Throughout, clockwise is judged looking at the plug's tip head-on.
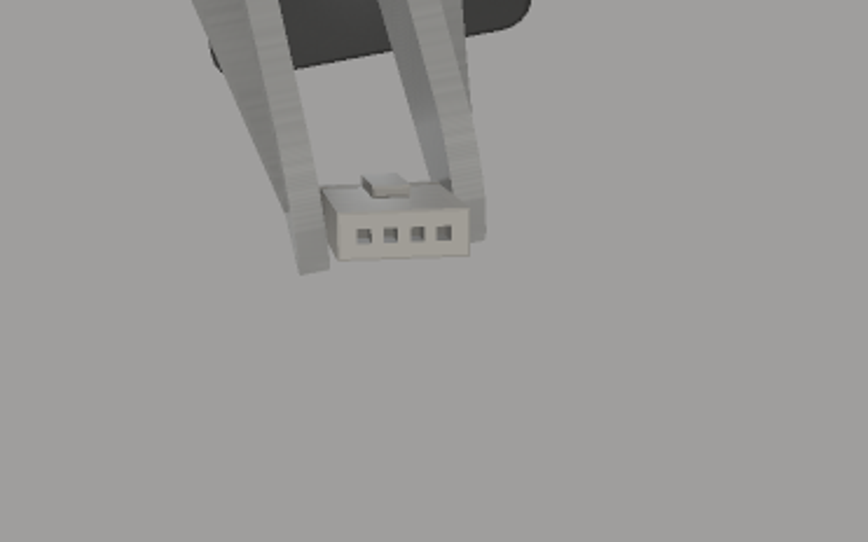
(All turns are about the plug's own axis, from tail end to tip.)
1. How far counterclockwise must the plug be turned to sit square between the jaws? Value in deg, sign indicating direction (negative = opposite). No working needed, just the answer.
8.5
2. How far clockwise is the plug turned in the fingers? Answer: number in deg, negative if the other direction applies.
8.5
